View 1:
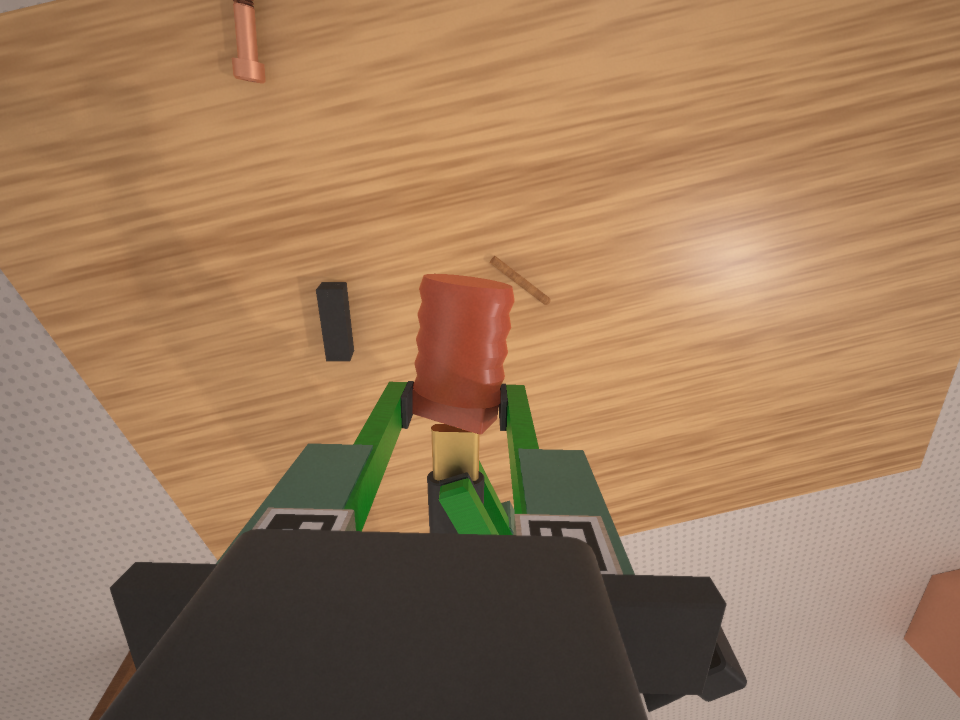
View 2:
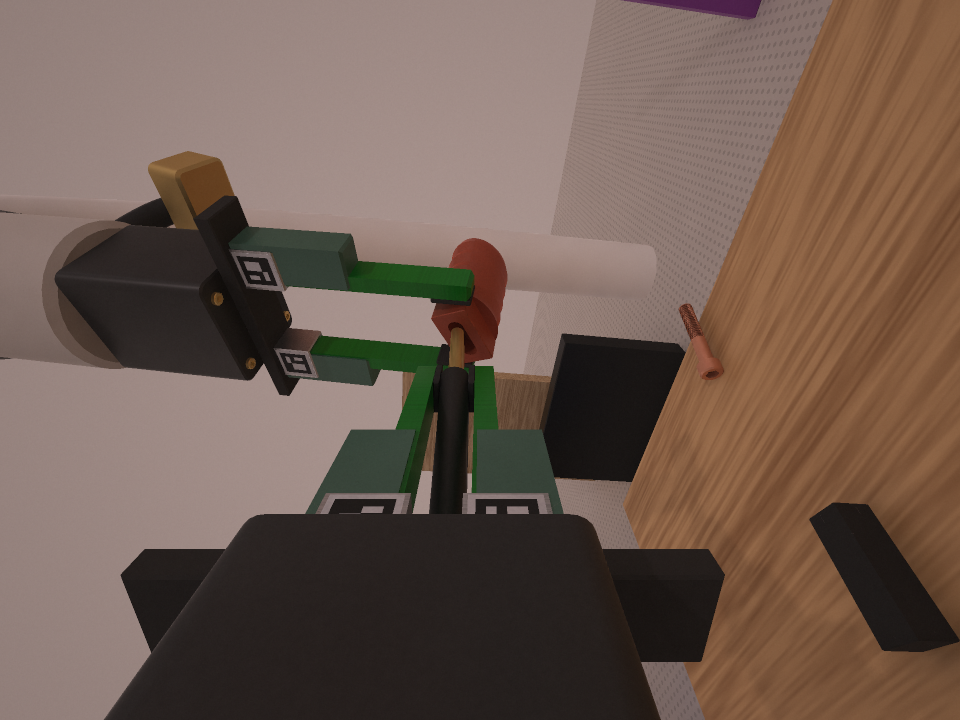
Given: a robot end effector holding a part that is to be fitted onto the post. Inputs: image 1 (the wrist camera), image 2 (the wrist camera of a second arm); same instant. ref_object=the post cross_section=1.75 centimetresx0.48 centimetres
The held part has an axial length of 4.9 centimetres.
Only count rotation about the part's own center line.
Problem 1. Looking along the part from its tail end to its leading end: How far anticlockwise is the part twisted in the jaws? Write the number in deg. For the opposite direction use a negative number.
-23.2
